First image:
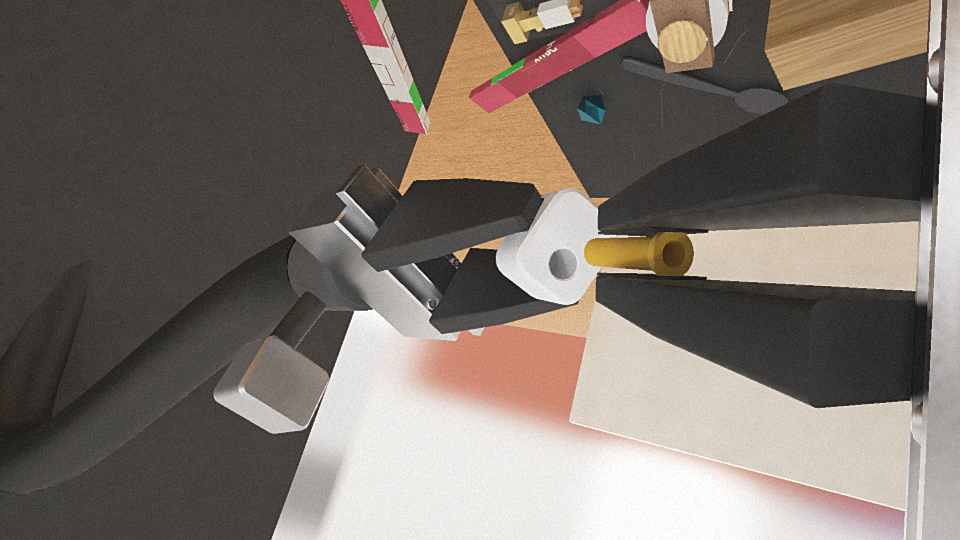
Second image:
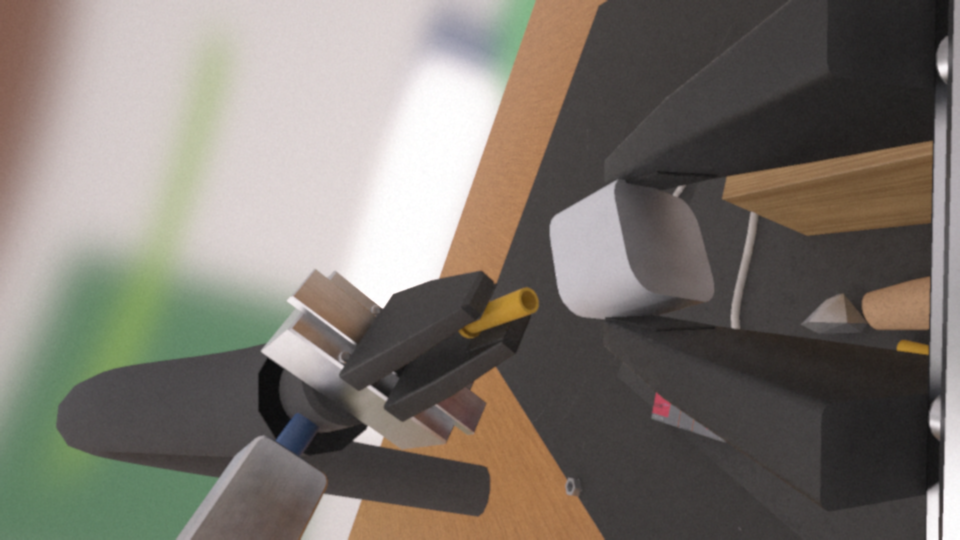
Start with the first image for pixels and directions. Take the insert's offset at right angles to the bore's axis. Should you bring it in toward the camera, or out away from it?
Out away from it
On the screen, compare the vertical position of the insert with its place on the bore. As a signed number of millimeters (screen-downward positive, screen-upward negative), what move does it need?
+4 mm
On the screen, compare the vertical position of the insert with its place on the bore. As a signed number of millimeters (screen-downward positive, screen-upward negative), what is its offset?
-4 mm
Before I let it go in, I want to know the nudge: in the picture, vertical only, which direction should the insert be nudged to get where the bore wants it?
Down
